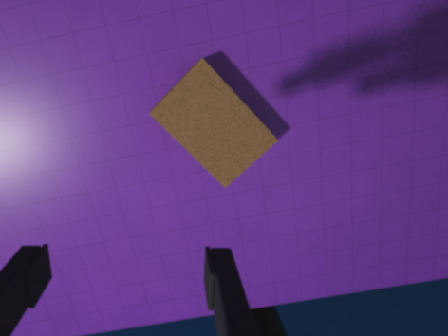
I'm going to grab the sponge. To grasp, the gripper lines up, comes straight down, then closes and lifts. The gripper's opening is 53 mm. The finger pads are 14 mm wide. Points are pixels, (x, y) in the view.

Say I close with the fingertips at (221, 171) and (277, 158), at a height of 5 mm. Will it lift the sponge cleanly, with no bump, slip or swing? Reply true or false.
false
